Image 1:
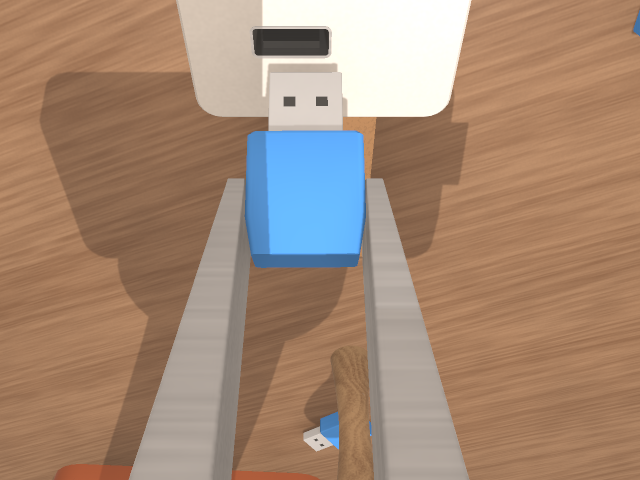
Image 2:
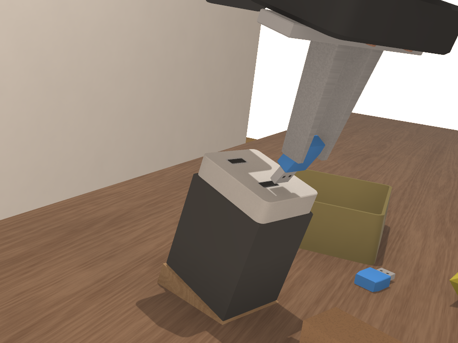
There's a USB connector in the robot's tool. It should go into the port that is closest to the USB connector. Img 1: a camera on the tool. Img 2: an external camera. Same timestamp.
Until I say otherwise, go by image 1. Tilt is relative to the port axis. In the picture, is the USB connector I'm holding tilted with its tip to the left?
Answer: Yes
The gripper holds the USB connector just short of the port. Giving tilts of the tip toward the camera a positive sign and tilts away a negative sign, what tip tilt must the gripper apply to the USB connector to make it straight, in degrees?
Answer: -20°
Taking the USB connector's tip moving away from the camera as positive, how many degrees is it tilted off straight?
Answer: -20°
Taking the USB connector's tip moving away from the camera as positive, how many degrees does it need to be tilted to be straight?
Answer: 20°
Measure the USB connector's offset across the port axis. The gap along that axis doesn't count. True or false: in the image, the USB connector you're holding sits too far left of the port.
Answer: False
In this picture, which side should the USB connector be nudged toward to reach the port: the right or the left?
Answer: It should be nudged toward the left.
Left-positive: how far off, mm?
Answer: -3 mm
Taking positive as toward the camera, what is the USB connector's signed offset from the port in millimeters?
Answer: -4 mm
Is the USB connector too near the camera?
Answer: No
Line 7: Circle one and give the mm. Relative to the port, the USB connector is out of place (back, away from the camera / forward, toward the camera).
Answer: Back, away from the camera, 4 mm
